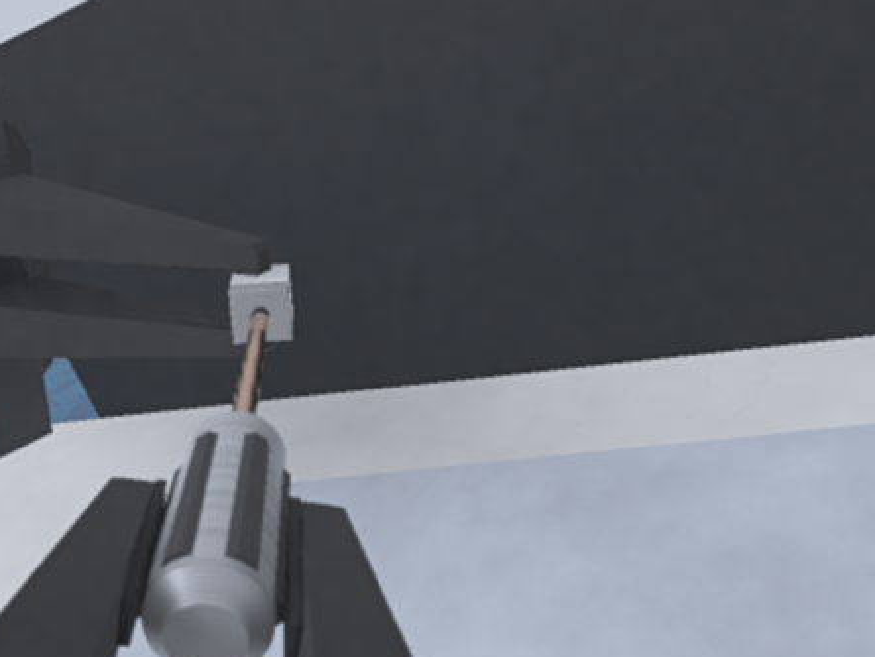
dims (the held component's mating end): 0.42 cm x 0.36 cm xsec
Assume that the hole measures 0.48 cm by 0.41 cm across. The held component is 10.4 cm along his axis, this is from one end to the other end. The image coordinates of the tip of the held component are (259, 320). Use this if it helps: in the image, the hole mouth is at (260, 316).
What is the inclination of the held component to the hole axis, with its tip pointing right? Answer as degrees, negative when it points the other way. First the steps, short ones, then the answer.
Tip at (259, 320)
50 mm back along its center line: (242, 422)
If it were straight, that would be at (251, 410)
The difference has a component of 7.5 px left
At about 5.87 px/mm, that's 7.5 / 5.87 = 1.3 mm
Its back end leans asin(1.3 / 50) = 1° that way, so its tip points right
Answer: 1

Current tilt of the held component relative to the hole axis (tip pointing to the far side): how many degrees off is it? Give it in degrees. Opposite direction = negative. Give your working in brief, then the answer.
Tip at (259, 320)
50 mm back along its center line: (242, 422)
If it were straight, that would be at (251, 410)
The difference has a component of 12.7 px to the far side
At about 5.41 px/mm, that's 12.7 / 5.41 = 2.3 mm
Its back end leans asin(2.3 / 50) = 3° that way, so its tip points to the near side
Answer: -3

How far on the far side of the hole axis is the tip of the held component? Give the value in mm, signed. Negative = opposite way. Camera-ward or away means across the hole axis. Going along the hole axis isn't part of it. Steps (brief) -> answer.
Tip at (259, 320), hole at (260, 316)
Gap along the axis ≈ 6.4 mm
Pushed straight in, it lands at (260, 311)
Its miss has a component of 4.7 px to the near side
Scale that way ≈ 4.12 px/mm
Offset = 4.7 / 4.12 = 1.1 mm
Answer: -1.1

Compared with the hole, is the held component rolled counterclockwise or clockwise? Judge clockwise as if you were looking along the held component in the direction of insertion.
Clockwise

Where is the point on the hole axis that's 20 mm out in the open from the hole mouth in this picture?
(258, 345)

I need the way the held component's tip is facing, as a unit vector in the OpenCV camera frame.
[0.06, -0.32, 0.95]
